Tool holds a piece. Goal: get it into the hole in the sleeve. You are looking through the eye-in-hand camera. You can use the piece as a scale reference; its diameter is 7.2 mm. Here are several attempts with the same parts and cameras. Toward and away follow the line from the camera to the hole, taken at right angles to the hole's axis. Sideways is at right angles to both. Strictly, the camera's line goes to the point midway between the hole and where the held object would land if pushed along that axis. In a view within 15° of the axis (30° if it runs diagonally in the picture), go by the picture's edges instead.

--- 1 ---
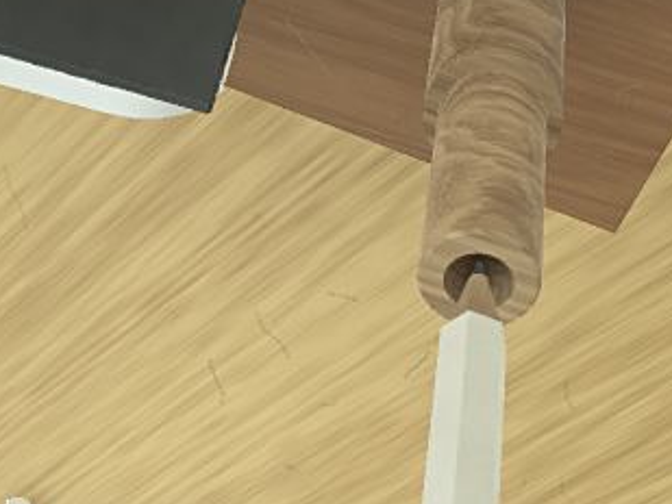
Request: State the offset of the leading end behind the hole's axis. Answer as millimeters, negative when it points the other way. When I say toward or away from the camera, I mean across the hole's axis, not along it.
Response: -3.9
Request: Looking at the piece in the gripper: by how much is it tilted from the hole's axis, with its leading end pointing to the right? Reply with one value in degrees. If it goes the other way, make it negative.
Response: 0
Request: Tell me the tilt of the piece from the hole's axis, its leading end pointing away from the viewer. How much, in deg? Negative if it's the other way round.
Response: +5
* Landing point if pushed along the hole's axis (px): (480, 254)

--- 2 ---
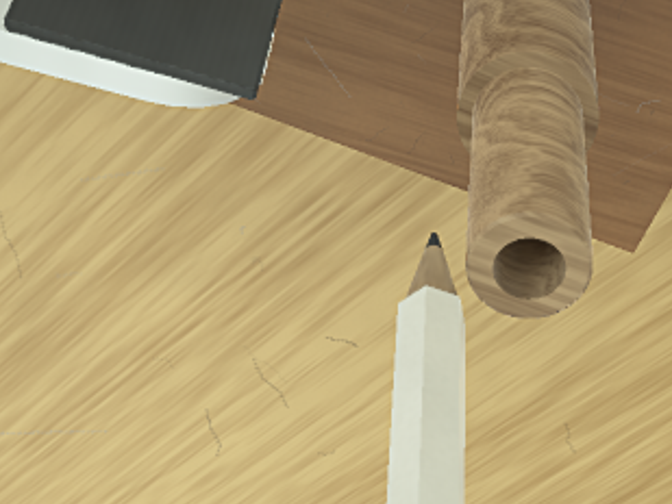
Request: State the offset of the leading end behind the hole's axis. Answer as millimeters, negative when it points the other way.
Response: -4.0
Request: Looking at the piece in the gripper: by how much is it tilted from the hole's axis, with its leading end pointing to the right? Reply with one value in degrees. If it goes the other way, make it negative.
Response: -2
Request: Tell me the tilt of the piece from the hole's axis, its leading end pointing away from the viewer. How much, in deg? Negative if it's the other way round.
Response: -1
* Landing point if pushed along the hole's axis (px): (434, 234)

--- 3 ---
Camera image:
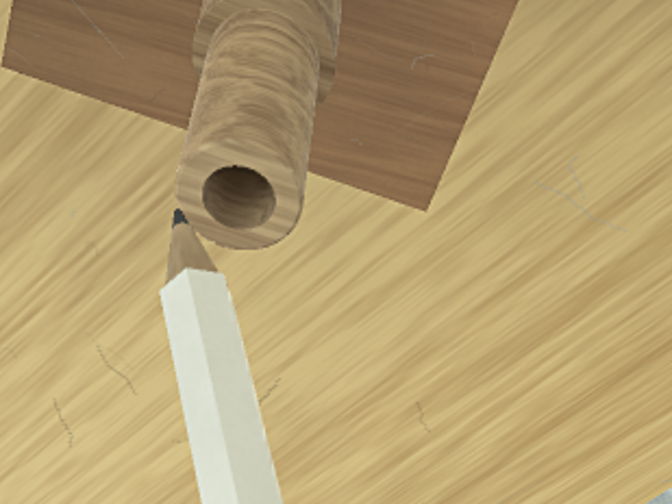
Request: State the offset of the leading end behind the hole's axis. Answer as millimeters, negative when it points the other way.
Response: -2.9
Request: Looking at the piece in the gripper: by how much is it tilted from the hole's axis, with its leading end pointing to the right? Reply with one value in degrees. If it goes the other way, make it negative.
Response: -15
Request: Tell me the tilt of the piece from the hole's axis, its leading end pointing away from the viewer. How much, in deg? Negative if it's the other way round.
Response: -1
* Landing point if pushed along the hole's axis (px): (190, 161)

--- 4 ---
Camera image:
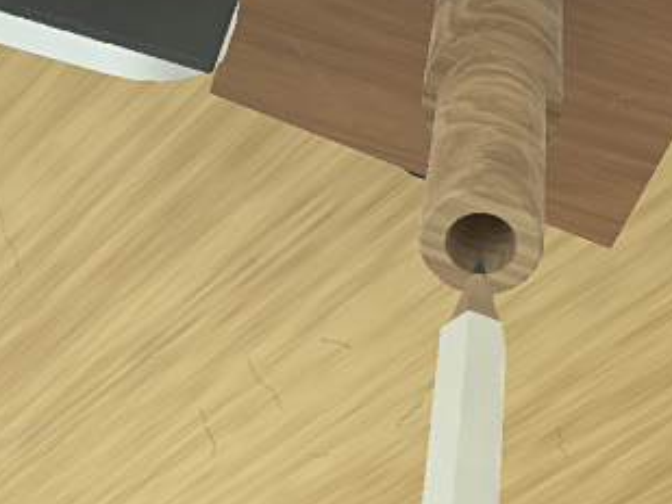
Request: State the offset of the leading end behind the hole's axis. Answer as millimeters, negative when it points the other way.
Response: 0.0
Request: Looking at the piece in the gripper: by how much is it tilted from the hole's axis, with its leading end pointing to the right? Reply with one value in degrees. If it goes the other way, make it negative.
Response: 0
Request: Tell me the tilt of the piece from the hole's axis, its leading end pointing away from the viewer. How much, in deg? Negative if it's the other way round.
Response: 0
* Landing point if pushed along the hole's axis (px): (481, 244)

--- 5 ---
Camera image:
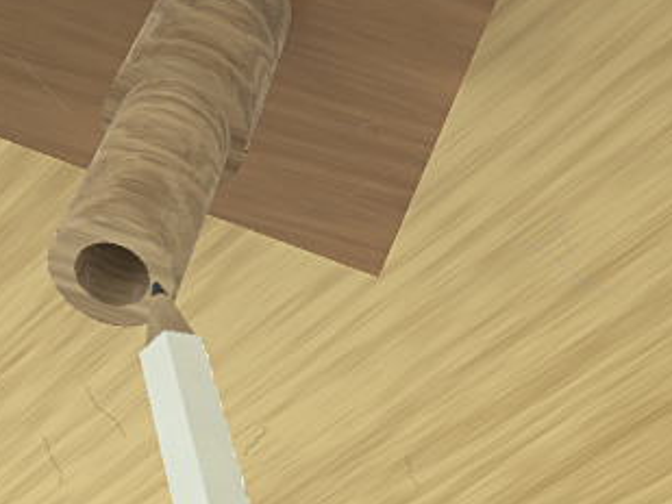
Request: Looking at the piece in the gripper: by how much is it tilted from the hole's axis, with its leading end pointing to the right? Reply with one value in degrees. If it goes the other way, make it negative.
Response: -18
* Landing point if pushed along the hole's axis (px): (159, 275)

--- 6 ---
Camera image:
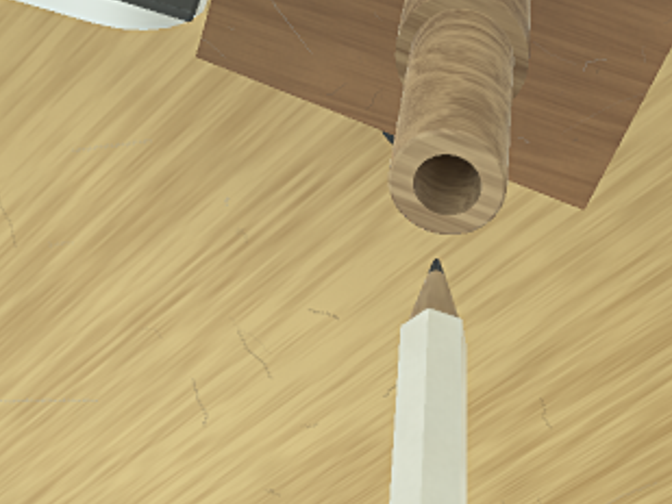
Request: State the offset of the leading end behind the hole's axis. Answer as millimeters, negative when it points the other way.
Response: +0.1
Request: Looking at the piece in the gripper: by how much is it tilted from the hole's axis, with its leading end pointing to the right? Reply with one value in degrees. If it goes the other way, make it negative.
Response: -3
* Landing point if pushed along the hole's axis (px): (445, 185)

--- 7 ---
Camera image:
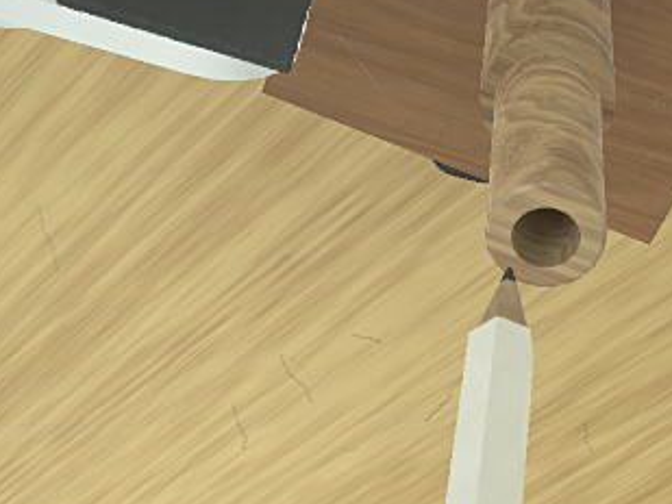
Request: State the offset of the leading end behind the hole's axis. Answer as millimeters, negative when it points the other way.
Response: -1.8
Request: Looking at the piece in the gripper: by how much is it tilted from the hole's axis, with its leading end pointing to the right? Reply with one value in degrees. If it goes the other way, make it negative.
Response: +2
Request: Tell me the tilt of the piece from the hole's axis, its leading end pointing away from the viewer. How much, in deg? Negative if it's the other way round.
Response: 0
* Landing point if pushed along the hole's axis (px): (511, 223)

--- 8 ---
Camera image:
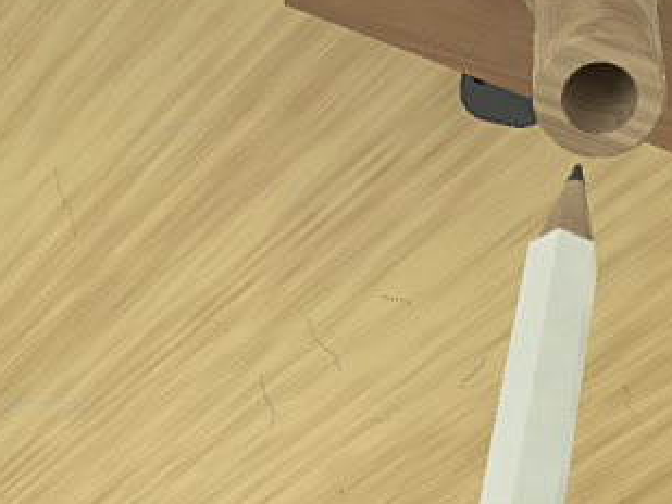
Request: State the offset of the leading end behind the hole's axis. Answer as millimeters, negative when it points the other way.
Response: +3.0
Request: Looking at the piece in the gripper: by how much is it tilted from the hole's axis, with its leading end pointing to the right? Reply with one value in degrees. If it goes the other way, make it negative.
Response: +7
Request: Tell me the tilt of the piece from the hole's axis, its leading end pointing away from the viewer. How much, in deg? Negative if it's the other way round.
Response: -9
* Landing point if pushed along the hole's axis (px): (577, 126)
